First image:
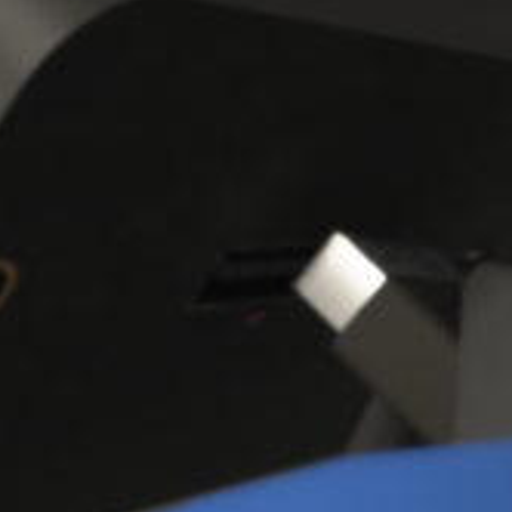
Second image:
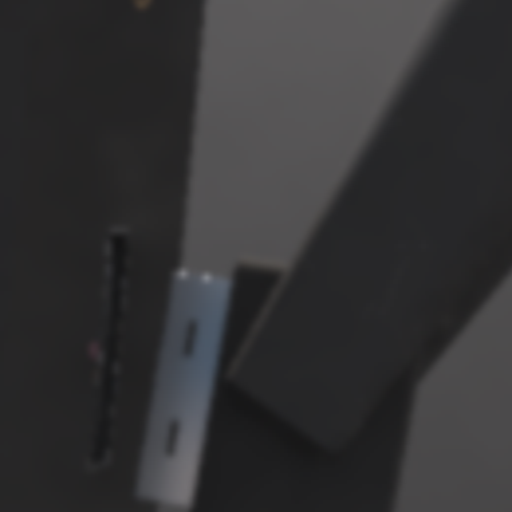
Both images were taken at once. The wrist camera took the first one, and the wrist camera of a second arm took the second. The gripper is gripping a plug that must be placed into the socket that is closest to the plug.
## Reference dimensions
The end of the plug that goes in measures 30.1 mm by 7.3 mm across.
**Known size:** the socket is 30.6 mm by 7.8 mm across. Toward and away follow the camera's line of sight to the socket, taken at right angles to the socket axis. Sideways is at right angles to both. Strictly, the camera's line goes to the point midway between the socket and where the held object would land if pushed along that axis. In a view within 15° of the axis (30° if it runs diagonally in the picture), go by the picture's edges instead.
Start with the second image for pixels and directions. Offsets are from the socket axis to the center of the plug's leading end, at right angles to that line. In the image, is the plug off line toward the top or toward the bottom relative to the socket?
Toward the bottom

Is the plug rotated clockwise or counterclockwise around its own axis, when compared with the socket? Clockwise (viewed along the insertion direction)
clockwise

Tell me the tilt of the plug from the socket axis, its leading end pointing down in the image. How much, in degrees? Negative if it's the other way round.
-3

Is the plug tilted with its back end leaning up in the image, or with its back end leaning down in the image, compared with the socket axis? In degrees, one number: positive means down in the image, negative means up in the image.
3

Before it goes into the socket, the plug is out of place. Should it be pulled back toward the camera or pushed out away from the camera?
Pulled back

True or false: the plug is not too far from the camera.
False

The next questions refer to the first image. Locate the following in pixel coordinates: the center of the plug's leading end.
(369,265)

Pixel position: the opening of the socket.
(286,272)

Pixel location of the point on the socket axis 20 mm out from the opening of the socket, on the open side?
(405,393)

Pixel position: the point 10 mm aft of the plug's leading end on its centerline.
(430,324)

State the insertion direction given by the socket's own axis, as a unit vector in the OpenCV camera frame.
[-0.69, -0.62, 0.38]

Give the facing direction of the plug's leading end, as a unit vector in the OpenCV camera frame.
[-0.71, -0.62, 0.34]

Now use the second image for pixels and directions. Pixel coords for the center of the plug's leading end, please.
(160,385)

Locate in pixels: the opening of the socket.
(109,348)

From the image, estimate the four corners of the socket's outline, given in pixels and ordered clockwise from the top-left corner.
(110,232), (128,233), (107,460), (89,467)

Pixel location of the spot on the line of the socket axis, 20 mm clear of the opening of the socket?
(258,367)

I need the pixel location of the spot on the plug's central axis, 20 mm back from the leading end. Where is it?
(307,411)

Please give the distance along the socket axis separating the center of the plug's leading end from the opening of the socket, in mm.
5.8 mm

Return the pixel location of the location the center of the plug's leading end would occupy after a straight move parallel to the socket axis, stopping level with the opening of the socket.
(119,380)

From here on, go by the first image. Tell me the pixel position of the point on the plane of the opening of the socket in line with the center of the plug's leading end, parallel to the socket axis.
(335,232)
